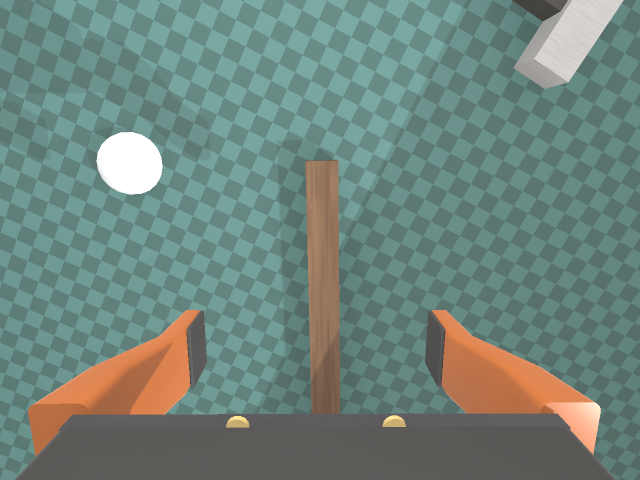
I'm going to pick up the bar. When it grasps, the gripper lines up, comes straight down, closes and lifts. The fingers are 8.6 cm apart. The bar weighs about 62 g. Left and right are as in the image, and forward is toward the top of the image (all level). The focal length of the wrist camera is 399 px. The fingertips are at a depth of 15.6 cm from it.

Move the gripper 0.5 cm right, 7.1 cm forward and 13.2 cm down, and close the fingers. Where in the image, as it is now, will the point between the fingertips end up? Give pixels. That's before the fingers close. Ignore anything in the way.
(323, 151)

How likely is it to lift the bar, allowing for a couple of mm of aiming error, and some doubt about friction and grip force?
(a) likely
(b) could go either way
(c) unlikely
a
